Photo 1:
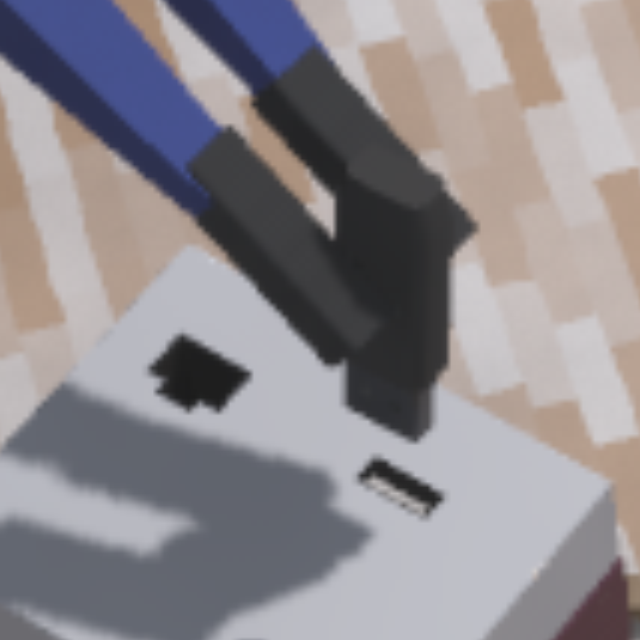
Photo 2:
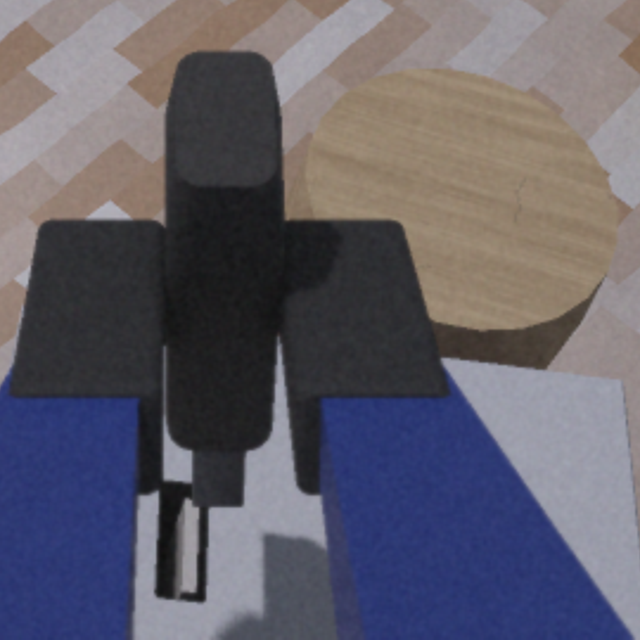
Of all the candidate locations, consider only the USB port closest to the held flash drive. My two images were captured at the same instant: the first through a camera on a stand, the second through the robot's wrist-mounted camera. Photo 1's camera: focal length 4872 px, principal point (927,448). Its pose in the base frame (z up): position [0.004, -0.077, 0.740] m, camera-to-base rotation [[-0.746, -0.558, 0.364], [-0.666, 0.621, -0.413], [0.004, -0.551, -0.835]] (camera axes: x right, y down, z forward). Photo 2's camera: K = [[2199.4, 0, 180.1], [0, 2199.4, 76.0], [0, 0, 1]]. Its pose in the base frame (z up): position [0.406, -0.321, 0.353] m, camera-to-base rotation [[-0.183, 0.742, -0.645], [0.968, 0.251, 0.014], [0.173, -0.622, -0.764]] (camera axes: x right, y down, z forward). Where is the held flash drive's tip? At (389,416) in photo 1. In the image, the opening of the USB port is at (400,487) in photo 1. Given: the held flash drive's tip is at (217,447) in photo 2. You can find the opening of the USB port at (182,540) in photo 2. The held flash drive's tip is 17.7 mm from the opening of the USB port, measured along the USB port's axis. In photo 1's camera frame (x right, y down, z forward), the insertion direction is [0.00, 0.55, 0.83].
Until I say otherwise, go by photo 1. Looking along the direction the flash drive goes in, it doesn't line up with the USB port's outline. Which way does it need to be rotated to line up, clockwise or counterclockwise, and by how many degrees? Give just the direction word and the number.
clockwise 2.1
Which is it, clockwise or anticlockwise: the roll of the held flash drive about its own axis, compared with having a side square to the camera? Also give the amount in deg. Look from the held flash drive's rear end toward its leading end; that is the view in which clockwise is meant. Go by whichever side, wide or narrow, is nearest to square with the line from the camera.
clockwise, 33.7°
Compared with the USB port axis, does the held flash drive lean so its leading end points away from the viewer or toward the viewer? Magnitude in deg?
toward, 7.1°
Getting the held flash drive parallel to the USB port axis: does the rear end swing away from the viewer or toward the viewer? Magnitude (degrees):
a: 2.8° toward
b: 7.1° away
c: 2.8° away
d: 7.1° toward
d
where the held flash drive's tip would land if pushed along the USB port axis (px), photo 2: (182,540)
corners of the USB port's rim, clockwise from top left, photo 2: (159,478), (209,484), (206,603), (154,597)
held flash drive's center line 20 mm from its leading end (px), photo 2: (220,322)
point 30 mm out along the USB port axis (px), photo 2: (244,375)
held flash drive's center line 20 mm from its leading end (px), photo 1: (391,317)
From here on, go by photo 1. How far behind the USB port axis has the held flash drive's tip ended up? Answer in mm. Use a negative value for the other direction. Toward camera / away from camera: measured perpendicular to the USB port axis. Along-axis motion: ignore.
0
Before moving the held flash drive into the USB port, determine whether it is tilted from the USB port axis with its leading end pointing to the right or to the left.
left
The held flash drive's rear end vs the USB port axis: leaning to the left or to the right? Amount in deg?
right, 7.0°
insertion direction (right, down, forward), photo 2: [-0.17, 0.62, 0.76]
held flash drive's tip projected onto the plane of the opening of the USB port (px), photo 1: (400,487)
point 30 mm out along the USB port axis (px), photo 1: (381,366)
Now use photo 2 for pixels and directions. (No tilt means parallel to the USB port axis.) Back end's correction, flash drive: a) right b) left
a
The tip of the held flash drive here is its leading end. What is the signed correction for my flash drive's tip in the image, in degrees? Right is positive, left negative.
-9.6°
